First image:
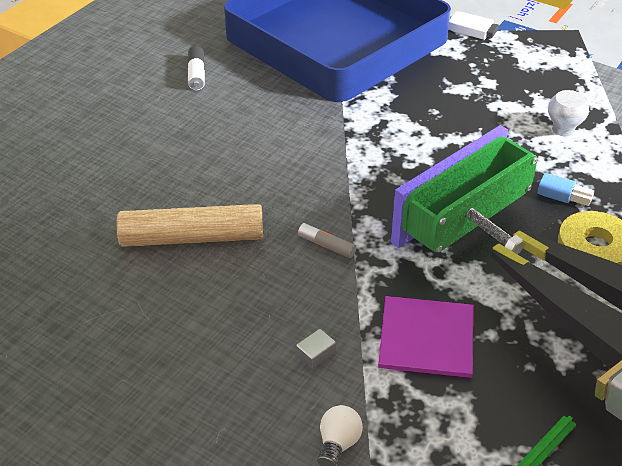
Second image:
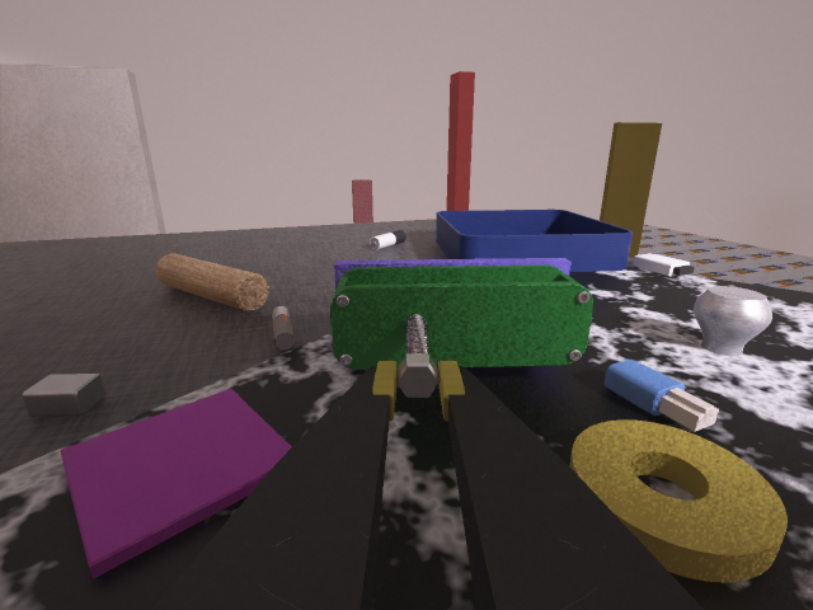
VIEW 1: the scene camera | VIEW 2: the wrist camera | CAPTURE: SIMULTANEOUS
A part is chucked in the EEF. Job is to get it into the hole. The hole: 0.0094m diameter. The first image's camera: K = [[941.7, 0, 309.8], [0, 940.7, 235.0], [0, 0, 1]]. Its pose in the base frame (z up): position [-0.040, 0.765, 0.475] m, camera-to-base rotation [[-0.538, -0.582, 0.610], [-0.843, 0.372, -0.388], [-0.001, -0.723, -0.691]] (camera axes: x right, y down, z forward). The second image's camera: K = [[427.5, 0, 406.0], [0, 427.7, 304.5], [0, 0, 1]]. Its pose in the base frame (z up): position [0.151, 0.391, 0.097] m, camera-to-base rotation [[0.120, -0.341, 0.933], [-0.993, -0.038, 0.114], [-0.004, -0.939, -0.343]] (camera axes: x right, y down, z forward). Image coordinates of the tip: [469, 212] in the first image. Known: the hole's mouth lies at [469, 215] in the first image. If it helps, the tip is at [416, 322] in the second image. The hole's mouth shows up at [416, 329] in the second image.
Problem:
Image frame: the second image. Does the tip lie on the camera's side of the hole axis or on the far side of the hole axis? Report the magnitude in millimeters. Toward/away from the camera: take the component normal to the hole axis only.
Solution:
2.9 mm to the camera's side

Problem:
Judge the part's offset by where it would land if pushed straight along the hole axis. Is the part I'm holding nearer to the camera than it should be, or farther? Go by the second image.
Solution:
It's nearer than it should be.

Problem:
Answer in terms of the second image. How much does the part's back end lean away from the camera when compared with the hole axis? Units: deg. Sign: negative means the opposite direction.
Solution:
+1

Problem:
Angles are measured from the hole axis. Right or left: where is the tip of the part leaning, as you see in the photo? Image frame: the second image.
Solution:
right

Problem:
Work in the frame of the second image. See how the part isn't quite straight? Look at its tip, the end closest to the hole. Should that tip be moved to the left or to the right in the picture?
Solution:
Left
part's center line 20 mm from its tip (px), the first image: [490, 228]
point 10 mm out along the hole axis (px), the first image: [479, 222]
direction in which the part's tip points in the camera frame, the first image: [-0.63, -0.56, 0.55]
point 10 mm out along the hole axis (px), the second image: [418, 339]
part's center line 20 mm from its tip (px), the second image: [417, 344]
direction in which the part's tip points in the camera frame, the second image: [0.01, -0.37, 0.93]
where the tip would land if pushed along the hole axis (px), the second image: [416, 322]
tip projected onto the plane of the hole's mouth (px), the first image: [469, 212]
